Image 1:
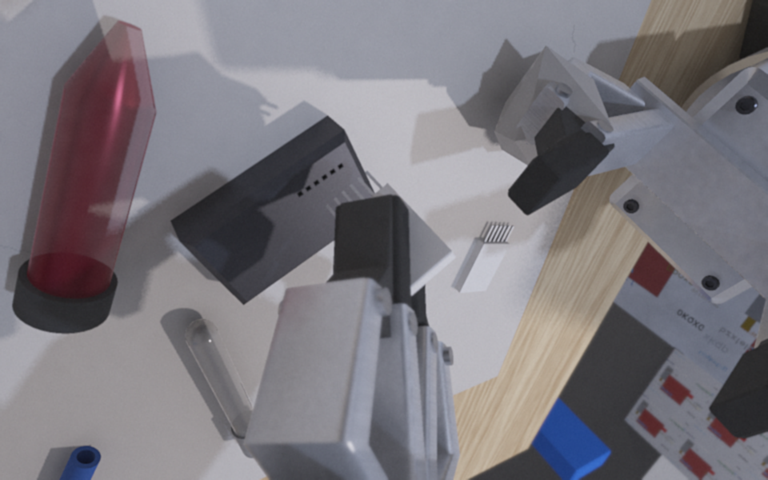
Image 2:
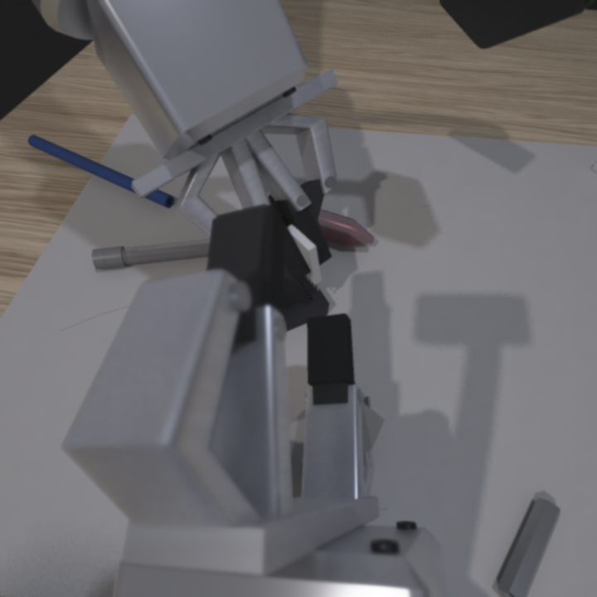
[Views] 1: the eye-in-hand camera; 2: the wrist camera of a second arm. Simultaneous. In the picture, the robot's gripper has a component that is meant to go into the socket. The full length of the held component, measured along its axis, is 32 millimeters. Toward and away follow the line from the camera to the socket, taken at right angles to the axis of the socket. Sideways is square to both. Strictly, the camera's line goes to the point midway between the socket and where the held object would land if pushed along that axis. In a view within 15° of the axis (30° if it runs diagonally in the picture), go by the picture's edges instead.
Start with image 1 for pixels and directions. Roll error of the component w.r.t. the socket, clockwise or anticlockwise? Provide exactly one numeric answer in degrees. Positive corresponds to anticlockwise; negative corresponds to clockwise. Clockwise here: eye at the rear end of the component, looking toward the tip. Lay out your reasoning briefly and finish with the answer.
Across its tip, its midline runs from x=326, y=206 to x=367, y=170
Matched to the socket, that would run from x=324, y=204 to x=369, y=173
So it's rolled about 10° anticlockwise
=> 10
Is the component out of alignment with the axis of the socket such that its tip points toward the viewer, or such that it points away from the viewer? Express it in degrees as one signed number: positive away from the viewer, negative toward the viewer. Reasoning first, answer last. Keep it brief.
If it were straight, the component would be seen about 41° from end-on
It's seen about 51° from end-on
Its rear end leans 51 - 41 = 10° away from the viewer, so its tip points toward the viewer
=> -10
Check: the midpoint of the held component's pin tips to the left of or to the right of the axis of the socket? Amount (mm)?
3.3 mm right
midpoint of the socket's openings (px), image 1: x=320, y=180
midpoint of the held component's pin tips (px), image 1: x=347, y=188
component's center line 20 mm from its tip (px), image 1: x=392, y=241
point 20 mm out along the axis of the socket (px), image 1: x=357, y=219
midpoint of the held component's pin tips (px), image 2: x=309, y=281
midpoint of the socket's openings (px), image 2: x=305, y=288
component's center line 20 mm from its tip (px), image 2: x=304, y=255
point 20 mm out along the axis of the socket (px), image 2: x=307, y=261
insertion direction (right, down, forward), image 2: [-0.03, 0.60, 0.80]
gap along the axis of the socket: 9.1 mm
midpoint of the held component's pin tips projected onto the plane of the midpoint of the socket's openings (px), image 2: x=308, y=293
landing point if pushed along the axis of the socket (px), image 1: x=330, y=172
